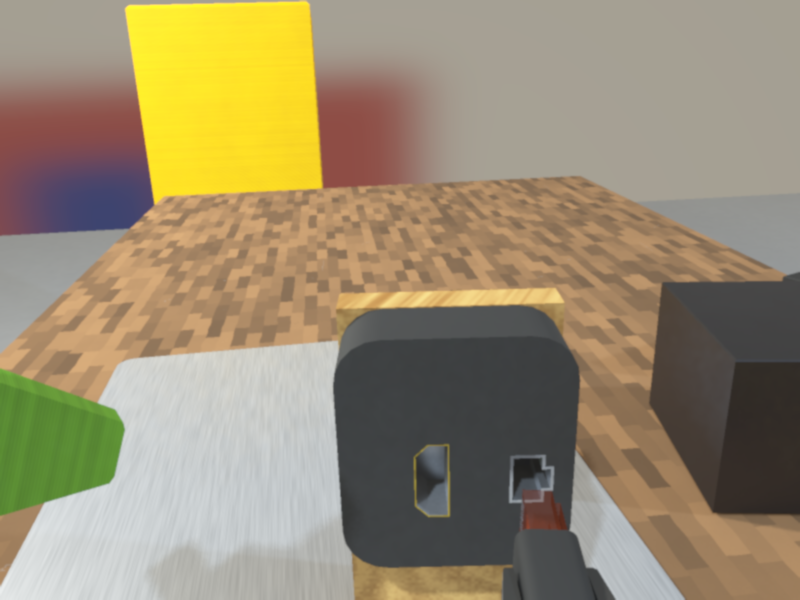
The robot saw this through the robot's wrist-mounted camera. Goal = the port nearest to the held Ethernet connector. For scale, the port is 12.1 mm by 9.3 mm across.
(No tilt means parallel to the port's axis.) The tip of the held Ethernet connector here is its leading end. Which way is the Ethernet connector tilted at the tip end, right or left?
Right

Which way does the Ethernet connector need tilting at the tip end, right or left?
Left

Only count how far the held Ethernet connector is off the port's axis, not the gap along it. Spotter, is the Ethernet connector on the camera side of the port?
No
